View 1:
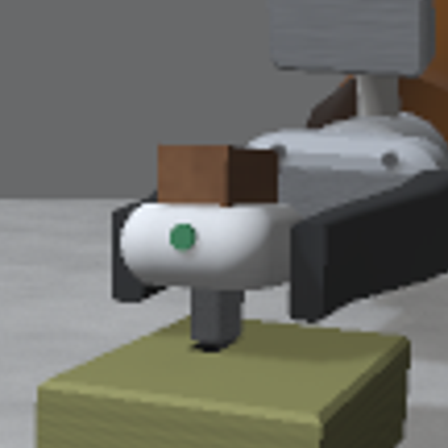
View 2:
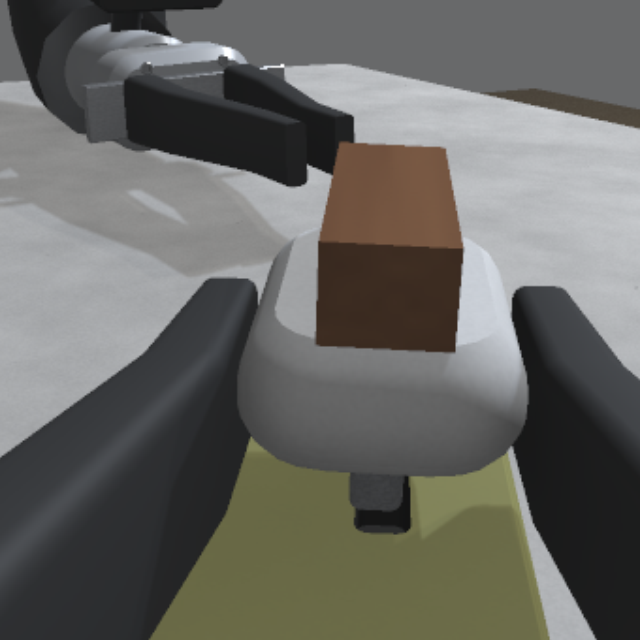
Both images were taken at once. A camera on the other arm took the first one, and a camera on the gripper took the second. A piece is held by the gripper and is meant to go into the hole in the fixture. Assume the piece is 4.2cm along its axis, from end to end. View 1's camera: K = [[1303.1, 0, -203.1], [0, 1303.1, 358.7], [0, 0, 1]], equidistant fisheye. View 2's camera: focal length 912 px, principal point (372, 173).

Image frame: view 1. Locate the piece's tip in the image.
(216, 337)
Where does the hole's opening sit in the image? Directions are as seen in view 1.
(215, 343)
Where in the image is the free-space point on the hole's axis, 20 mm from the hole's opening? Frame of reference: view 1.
(218, 254)
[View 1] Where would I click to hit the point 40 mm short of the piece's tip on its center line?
(221, 154)
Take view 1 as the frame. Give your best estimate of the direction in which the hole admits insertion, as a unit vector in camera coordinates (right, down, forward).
[0.03, 0.98, 0.21]
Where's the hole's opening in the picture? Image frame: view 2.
(383, 490)
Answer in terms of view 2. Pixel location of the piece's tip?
(376, 468)
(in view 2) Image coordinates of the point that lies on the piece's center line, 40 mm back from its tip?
(391, 198)
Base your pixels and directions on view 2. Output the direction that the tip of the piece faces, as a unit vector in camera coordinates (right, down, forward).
[-0.05, 0.95, 0.31]
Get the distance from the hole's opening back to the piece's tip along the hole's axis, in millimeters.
2 mm
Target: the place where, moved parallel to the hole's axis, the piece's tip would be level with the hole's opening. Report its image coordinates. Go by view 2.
(375, 480)
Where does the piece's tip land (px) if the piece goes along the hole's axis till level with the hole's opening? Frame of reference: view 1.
(216, 346)
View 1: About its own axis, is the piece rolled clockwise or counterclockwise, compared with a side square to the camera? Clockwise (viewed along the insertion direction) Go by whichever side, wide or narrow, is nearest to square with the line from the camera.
Clockwise
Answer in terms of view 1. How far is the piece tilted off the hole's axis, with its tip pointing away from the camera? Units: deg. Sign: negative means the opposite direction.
-4
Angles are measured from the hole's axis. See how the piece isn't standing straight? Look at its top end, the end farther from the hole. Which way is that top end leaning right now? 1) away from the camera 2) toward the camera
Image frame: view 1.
1
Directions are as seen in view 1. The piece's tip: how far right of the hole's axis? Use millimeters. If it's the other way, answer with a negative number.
0
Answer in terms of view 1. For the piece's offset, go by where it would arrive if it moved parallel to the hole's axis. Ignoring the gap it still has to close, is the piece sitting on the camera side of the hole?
Yes
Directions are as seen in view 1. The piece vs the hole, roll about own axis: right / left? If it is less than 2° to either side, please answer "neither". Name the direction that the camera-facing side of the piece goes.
neither
